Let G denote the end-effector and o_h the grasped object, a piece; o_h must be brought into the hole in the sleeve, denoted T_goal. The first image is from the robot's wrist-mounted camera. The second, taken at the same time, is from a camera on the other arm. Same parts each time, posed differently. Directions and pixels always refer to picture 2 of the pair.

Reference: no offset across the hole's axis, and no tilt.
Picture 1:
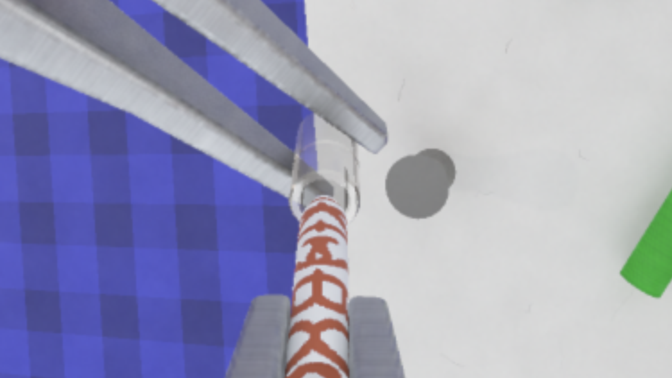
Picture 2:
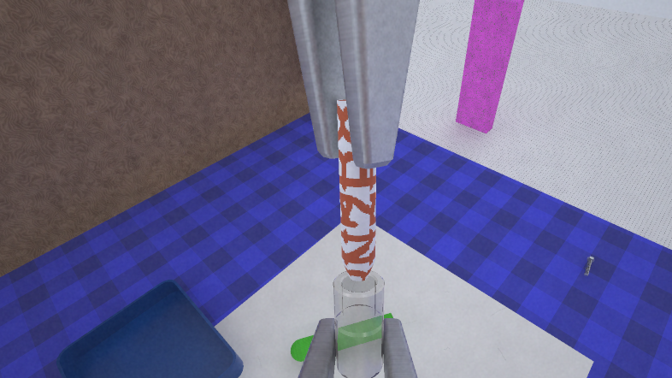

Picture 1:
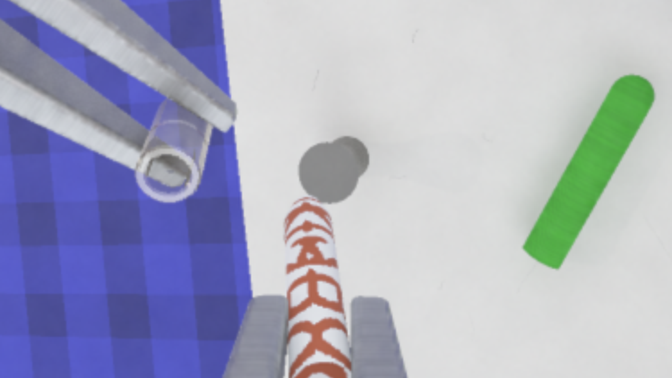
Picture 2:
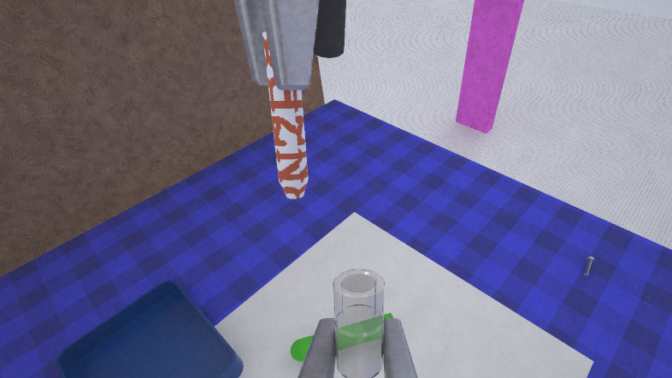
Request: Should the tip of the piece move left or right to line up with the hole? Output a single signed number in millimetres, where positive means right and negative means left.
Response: 13.7
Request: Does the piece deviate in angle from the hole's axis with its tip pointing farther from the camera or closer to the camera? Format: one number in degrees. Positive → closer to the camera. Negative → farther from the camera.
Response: 0.8
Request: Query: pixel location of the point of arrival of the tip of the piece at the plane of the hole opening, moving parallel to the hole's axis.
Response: (299, 246)
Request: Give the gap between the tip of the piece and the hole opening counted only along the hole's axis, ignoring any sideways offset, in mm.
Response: 13.8 mm

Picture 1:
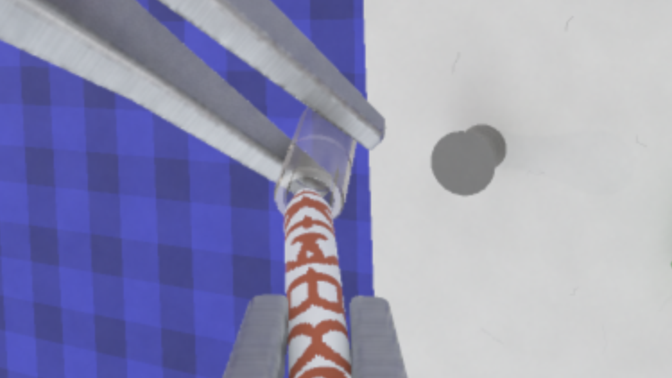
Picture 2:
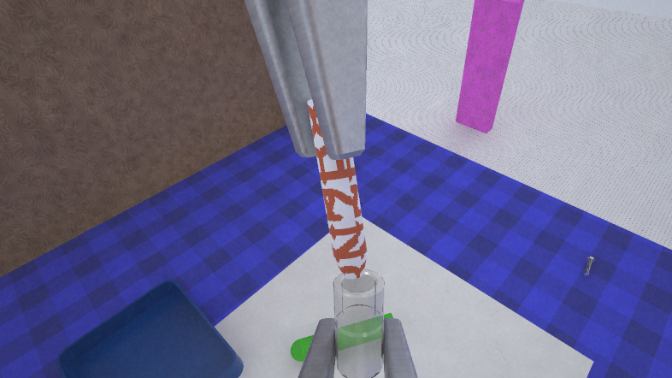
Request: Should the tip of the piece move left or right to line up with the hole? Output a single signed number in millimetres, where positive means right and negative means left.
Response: 1.1
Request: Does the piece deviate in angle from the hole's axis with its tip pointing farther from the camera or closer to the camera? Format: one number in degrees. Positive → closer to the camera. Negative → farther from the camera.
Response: 9.3
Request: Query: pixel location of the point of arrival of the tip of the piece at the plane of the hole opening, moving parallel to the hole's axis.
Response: (354, 283)
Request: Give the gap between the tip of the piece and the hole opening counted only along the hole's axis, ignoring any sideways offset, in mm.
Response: 2.0 mm
